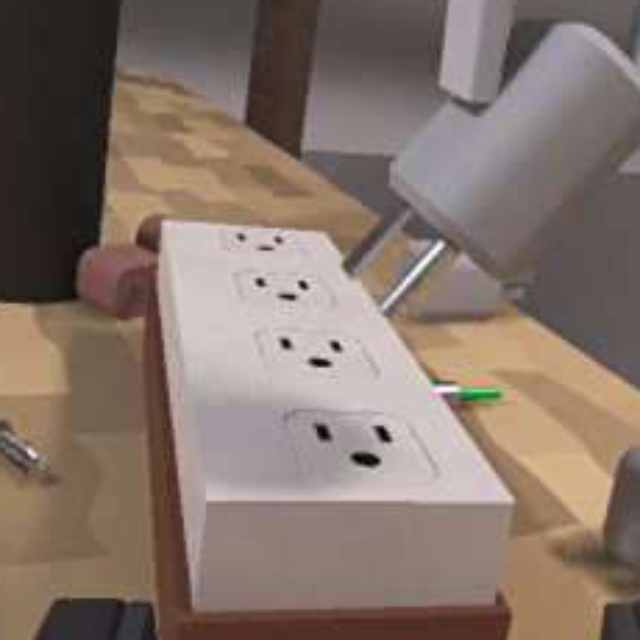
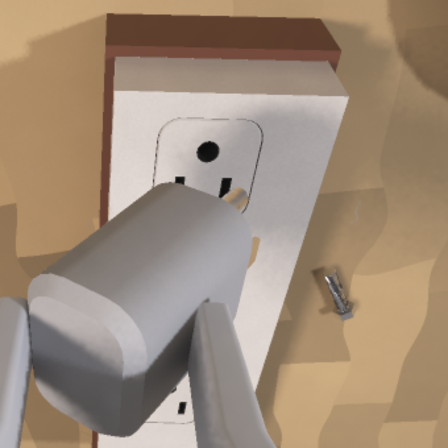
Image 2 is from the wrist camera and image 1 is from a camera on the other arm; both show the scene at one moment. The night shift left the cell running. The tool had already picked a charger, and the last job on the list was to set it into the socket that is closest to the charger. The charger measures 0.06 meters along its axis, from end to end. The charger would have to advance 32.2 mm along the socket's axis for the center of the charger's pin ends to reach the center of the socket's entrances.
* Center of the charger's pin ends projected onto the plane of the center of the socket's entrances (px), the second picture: (219, 151)
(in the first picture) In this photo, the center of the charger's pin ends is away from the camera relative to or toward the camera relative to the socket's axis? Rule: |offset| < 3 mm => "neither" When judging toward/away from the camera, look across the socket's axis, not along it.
Toward
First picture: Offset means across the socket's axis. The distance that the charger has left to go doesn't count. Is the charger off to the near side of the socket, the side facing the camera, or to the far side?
near
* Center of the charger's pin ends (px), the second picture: (234, 219)
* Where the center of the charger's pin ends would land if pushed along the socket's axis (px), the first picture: (351, 459)
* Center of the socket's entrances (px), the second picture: (204, 172)
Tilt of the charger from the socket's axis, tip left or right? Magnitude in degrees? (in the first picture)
Left, 33.1°
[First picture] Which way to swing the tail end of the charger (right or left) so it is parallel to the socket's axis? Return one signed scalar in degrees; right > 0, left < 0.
-33.1
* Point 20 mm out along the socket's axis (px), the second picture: (212, 213)
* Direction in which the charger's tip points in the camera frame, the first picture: [-0.67, 0.74, 0.07]
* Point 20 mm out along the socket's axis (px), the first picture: (373, 352)
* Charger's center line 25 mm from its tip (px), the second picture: (177, 272)
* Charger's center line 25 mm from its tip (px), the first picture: (467, 202)
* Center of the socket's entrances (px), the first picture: (358, 444)
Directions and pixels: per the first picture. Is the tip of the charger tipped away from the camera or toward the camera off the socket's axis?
Toward
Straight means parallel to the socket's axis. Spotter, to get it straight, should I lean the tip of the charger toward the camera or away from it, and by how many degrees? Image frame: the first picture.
Away from the camera, 11.6°
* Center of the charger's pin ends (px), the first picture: (376, 303)
